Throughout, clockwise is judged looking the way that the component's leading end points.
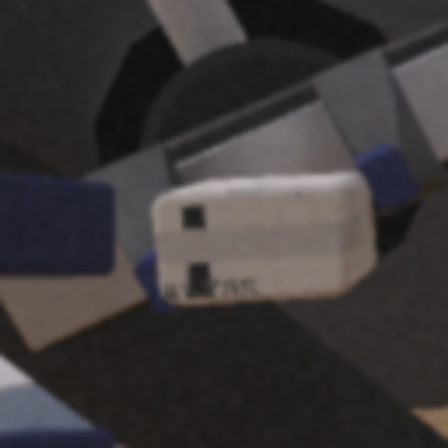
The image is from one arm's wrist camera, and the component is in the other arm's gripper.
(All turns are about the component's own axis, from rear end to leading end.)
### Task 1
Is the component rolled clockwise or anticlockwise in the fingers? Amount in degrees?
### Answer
23 degrees anticlockwise
